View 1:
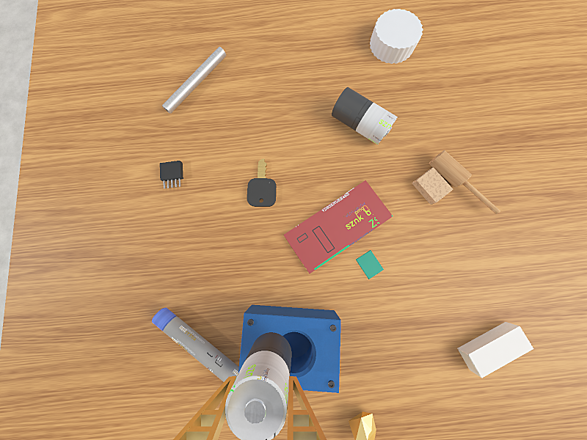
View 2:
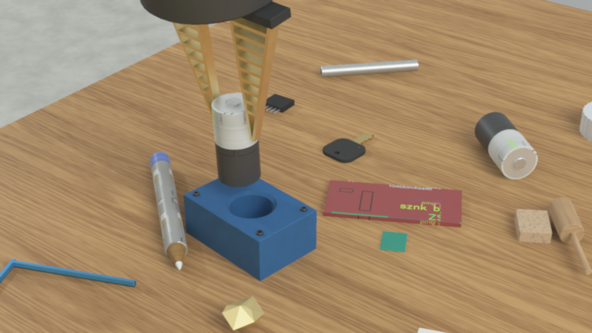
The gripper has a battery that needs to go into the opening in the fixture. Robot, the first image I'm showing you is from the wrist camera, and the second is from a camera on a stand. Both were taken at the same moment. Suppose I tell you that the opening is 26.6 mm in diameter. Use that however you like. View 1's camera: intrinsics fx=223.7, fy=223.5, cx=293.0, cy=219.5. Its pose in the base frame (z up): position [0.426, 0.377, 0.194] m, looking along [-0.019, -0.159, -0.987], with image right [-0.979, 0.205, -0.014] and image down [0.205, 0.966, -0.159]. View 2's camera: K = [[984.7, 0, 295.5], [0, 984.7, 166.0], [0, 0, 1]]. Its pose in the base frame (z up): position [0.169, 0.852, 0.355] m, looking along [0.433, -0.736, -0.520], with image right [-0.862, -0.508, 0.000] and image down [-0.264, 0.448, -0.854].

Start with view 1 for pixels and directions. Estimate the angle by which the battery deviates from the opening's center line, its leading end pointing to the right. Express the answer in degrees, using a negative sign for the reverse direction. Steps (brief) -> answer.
Leading end at (271, 353)
50 mm back along its center line: (255, 409)
If it were straight, that would be at (257, 405)
The difference has a component of 1.5 px to the left
At about 2.4 px/mm, that's 1.5 / 2.4 = 0.6 mm
Its tail end leans asin(0.6 / 50) = 1° that way, so its leading end points to the right
=> 1
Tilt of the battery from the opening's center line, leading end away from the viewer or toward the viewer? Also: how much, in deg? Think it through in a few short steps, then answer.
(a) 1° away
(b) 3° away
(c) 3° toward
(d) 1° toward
If it were straight, the battery would be seen about 22° from end-on
It's seen about 25° from end-on
Its tail end leans 25 - 22 = 3° away from the viewer, so its leading end points toward the viewer
=> c
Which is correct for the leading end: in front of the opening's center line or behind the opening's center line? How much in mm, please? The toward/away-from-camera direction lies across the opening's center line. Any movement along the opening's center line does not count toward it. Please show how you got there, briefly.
View 1: leading end at (271, 353), opening at (293, 353)
View 2: leading end at (239, 175), opening at (251, 204)
Let g be the gap along the axis, d the offset away from view 1's camera, and s the offset to the right in view 1
s ≈ -14.8 mm
In view 1 it looks 0.5 mm out along the axis: 0.37 g + 0.92 d + 0.1 s = 0.5
In view 2 it looks 17.3 mm out along the axis: 0.83 g - 0.33 d - 0.44 s = 17.3
Solving: g = 11.9 mm, d = -2.7 mm
=> In front, 2.7 mm
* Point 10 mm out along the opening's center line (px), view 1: (293, 360)
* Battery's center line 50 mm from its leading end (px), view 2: (233, 102)
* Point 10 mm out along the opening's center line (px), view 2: (251, 190)
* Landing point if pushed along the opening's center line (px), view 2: (240, 192)
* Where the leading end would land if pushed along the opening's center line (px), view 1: (273, 346)
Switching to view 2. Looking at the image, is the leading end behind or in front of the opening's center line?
Behind
